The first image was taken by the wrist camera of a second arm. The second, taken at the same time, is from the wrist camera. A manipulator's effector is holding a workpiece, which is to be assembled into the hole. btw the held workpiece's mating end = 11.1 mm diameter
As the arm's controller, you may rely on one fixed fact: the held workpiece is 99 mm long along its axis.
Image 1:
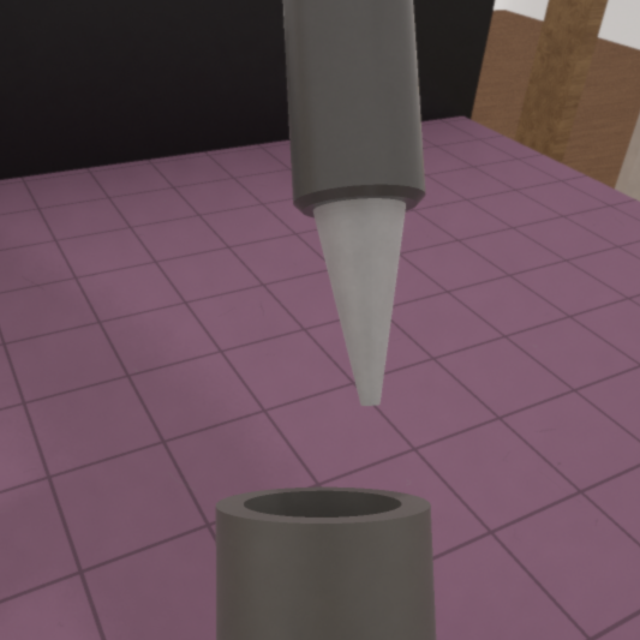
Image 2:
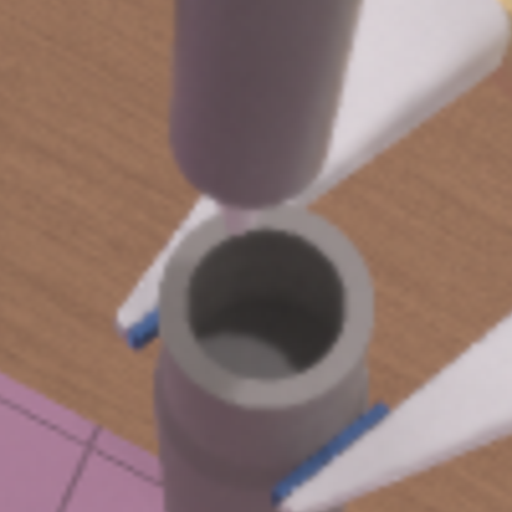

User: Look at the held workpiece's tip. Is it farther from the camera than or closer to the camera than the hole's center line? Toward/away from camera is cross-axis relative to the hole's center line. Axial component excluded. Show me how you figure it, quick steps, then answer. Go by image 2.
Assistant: Image 2: tip at (236, 226), hole at (266, 303)
Image 1: tip at (370, 404), hole at (321, 502)
Let g be the gap along the axis, d the offset away from image 2's camera, and s the offset to the right in image 2
s ≈ -3.6 mm
In image 2 it looks 8.1 mm out along the axis: 0.34 g + 0.94 d + 0.02 s = 8.1
In image 1 it looks 10.9 mm out along the axis: 0.99 g - 0.1 d - 0.13 s = 10.9
Solving: g = 11.0 mm, d = 4.7 mm
Final answer: Farther
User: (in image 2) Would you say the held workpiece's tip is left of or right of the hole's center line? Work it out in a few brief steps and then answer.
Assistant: Tip at (236, 226), hole at (266, 303)
Gap along the axis ≈ 11.1 mm
Pushed straight in, it lands at (236, 263)
Its miss has a component of 31.5 px left
Scale that way ≈ 8.84 px/mm
Offset = 31.5 / 8.84 = 3.6 mm
Final answer: Left
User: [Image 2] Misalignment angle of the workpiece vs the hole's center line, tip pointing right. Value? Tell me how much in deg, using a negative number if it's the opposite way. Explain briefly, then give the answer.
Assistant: Tip at (236, 226)
30 mm back along its center line: (253, 109)
If it were straight, that would be at (239, 108)
The difference has a component of 14.2 px right
At about 10.57 px/mm, that's 14.2 / 10.57 = 1.3 mm
Its back end leans asin(1.3 / 30) = 2° that way, so its tip points left
Final answer: -2
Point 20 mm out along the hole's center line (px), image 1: (317, 329)
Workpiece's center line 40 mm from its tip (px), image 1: (351, 73)
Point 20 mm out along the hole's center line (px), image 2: (270, 238)
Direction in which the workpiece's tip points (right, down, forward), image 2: [-0.08, 0.27, 0.96]
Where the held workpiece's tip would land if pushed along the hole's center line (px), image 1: (373, 502)
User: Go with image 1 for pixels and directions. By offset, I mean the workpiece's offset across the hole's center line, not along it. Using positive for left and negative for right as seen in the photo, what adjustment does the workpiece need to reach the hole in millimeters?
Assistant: +5.9 mm
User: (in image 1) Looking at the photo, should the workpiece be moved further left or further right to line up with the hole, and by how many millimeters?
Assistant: Further left, 5.9 mm
